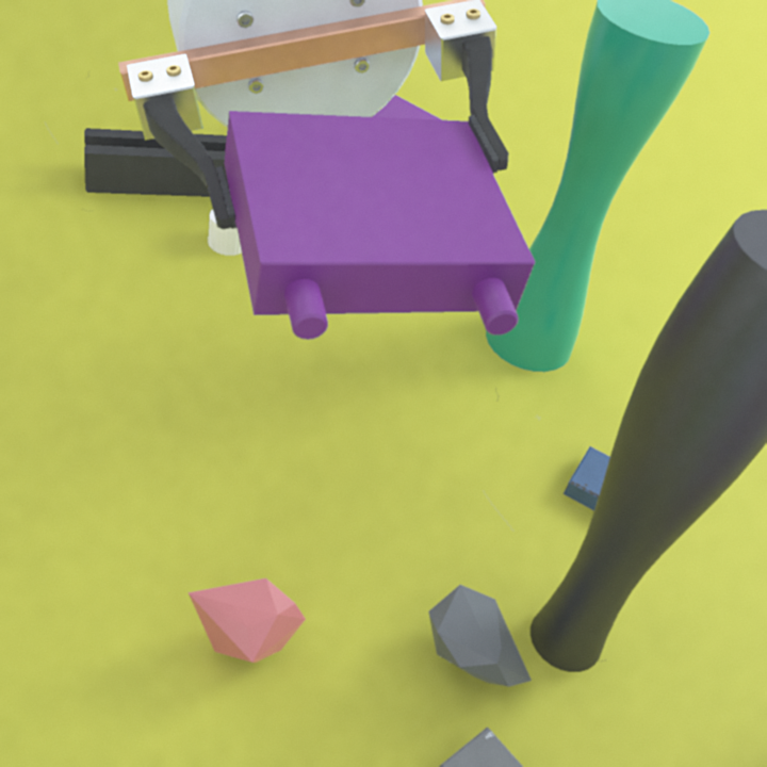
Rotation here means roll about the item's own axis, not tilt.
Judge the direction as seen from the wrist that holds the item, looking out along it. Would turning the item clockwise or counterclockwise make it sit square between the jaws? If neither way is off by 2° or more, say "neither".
clockwise
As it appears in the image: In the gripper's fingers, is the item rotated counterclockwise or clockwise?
clockwise
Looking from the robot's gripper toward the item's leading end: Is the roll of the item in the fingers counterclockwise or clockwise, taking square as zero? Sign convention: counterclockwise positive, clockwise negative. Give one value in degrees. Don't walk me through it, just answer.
+14
